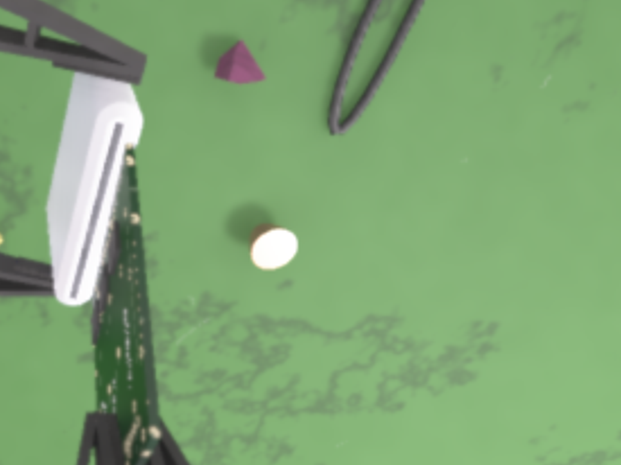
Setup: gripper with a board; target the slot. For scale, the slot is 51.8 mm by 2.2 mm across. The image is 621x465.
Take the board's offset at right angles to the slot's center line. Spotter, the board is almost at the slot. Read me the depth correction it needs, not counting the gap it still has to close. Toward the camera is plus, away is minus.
-7.0 mm
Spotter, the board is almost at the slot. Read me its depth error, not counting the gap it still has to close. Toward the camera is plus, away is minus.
+7.0 mm
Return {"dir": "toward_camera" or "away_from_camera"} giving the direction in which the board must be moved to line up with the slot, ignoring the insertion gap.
{"dir": "away_from_camera"}
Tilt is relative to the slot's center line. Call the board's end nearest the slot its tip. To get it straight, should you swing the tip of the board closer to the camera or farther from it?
farther
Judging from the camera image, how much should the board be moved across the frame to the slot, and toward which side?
3.1 mm toward the left
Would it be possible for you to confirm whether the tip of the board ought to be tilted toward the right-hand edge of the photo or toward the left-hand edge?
It ought to be tilted toward the left-hand edge.
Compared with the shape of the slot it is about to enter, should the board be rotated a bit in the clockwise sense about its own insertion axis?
Yes
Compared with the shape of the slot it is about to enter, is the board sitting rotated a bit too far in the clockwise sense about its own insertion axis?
No
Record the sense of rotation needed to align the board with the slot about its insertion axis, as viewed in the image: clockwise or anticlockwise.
clockwise
